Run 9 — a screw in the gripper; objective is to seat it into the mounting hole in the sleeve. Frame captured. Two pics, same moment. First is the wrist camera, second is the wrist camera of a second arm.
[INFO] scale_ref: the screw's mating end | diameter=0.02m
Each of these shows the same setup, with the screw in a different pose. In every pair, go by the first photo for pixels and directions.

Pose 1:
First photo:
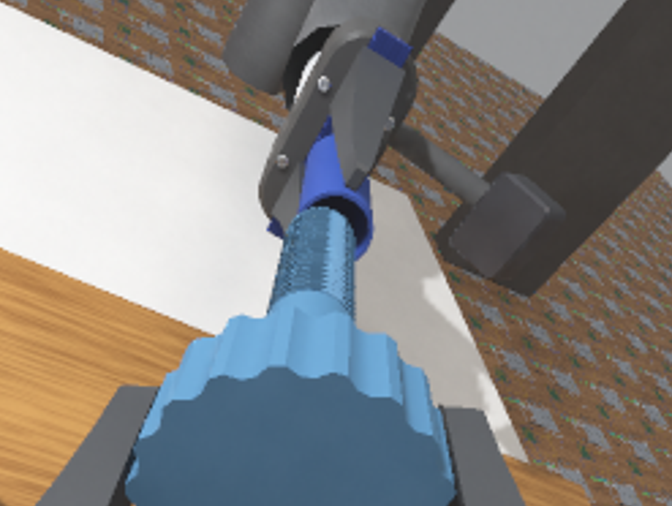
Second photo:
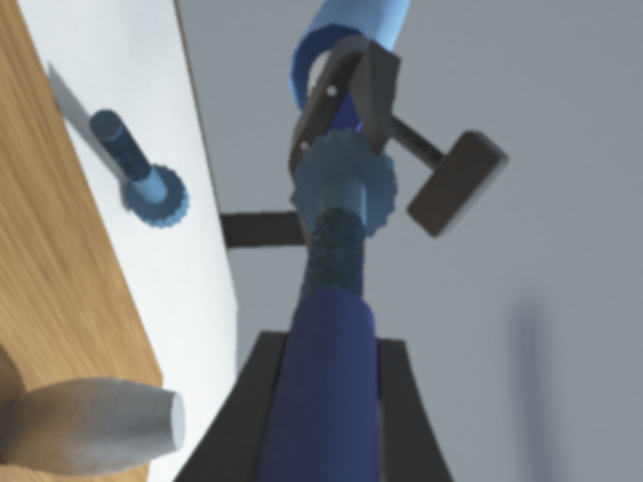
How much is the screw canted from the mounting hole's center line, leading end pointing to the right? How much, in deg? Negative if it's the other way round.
0
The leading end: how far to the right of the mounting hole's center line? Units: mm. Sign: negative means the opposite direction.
-4
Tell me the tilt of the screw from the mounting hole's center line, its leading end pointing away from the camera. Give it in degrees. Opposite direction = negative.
+1
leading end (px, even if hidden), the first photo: [319, 240]
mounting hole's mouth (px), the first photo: [334, 230]
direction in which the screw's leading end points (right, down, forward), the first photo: [0.09, -0.53, 0.84]
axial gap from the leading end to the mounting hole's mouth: 10 mm

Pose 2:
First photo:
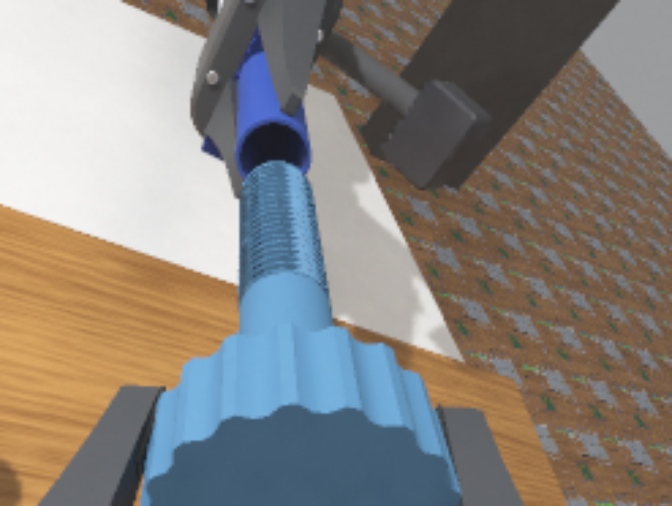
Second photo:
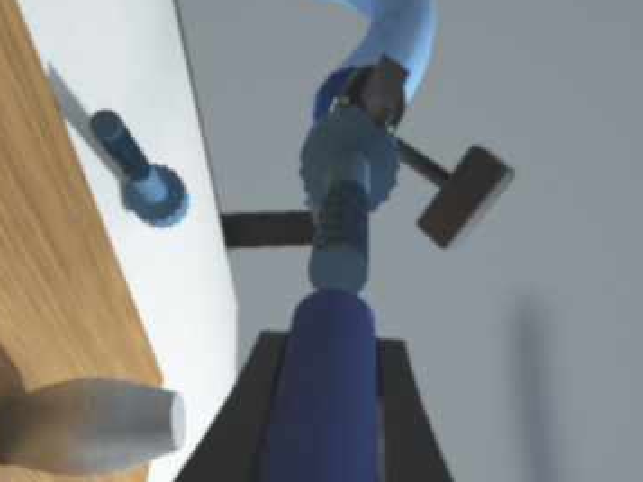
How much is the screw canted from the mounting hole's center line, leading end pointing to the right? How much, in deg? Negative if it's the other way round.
0
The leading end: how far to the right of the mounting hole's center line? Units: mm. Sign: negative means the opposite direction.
0
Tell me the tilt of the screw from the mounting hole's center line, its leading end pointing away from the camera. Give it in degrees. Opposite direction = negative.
0
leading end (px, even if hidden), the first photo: [276, 195]
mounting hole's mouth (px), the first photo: [273, 157]
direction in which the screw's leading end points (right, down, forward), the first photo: [-0.03, -0.64, 0.77]
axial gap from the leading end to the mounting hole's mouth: 28 mm

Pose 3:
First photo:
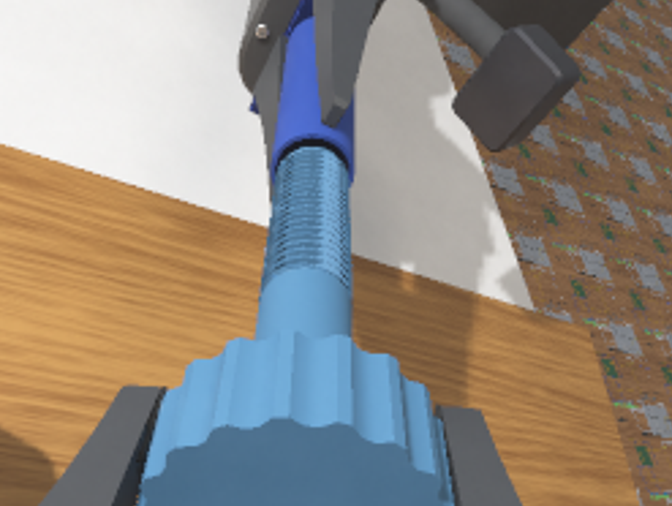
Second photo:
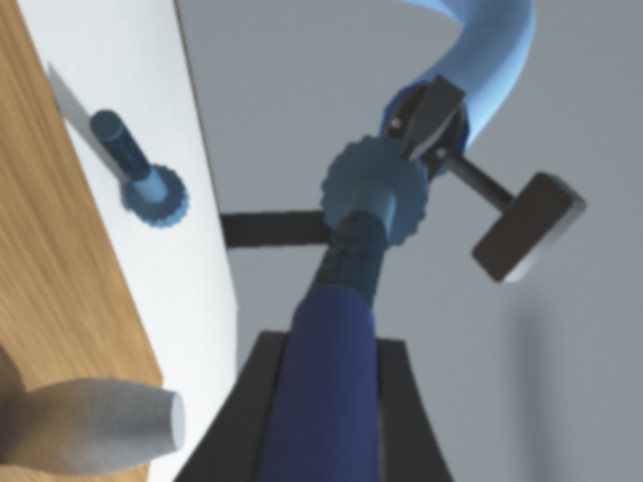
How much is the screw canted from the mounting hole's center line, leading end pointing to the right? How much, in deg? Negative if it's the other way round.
0
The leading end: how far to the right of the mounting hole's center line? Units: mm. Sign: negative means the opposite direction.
0
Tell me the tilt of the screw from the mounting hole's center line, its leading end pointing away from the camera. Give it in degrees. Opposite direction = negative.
+7
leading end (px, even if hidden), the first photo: [311, 181]
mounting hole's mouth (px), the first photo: [312, 173]
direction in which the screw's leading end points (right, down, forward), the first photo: [0.06, -0.67, 0.74]
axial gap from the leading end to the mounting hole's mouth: 4 mm

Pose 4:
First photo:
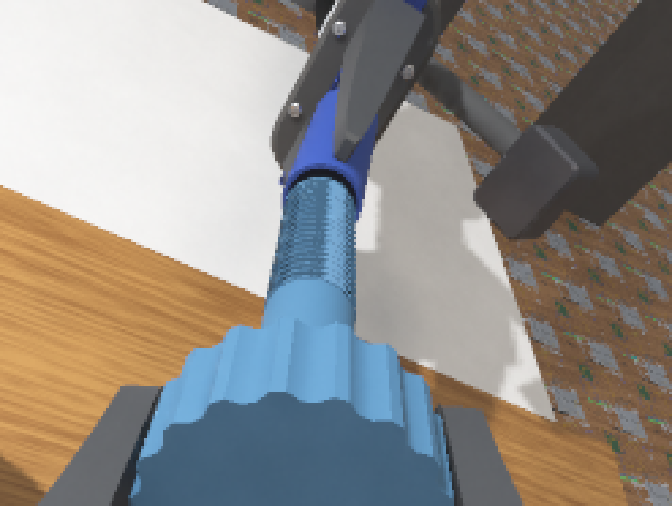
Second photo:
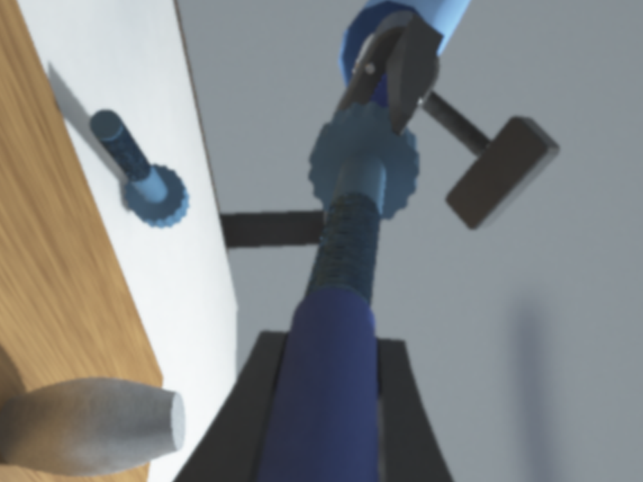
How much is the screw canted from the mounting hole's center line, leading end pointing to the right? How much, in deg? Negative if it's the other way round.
-4
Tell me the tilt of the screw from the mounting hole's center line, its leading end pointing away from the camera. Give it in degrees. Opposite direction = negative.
+3
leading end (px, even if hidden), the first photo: [319, 211]
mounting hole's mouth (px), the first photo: [321, 203]
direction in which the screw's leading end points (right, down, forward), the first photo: [0.08, -0.60, 0.79]
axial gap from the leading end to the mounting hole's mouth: 5 mm

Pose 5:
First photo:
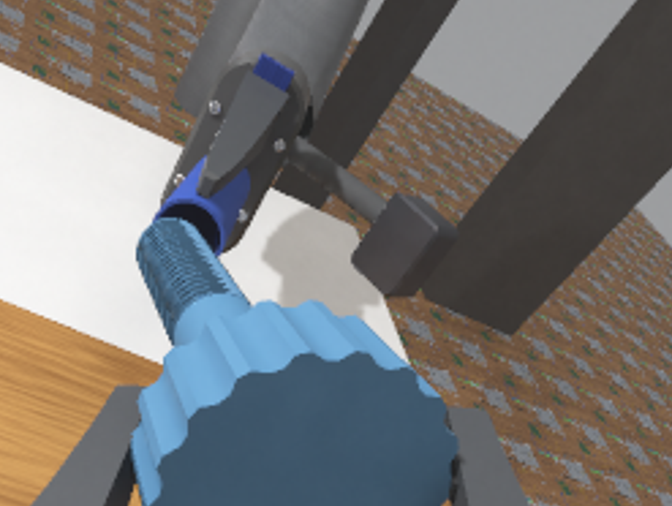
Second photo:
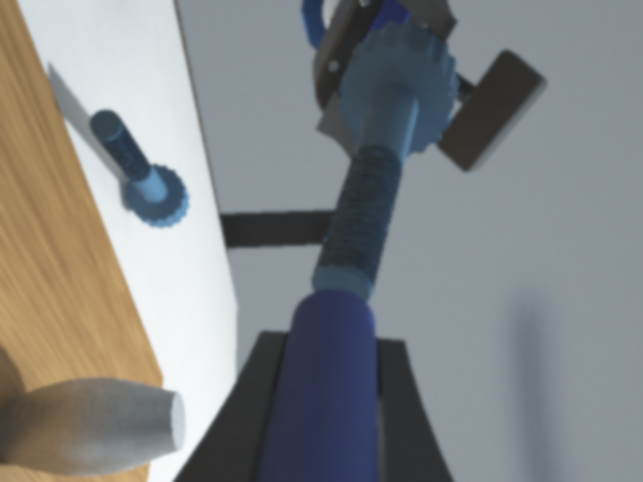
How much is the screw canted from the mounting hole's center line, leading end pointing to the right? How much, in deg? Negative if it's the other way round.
-21
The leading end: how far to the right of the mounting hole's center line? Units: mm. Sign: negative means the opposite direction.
-1
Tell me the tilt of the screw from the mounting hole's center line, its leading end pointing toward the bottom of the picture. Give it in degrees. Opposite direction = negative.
-1
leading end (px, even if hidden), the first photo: [170, 251]
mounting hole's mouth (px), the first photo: [187, 236]
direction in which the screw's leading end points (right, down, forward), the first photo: [-0.28, -0.49, 0.83]
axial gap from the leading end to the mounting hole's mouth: 22 mm

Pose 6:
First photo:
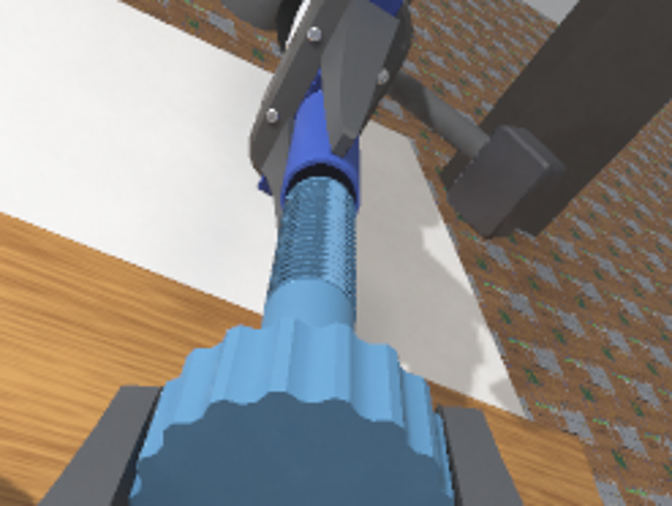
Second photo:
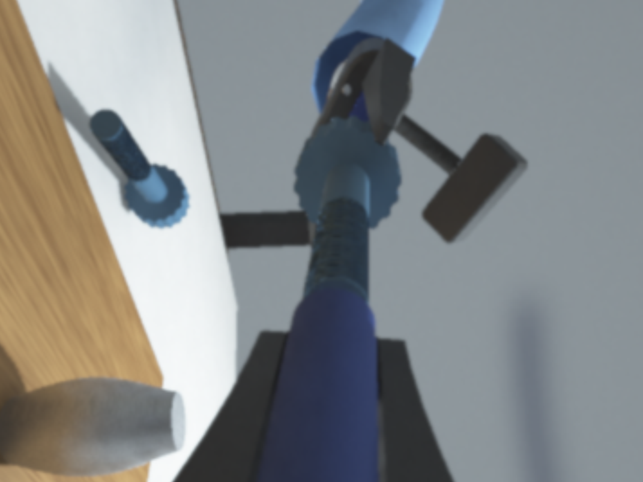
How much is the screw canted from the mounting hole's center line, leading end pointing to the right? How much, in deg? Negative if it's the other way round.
0
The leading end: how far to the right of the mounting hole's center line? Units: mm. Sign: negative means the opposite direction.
0
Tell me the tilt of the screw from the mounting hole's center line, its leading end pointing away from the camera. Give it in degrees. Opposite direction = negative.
0
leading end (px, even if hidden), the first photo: [319, 211]
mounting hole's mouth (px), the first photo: [320, 199]
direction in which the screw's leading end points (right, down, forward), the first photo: [0.08, -0.60, 0.79]
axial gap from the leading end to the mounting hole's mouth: 9 mm
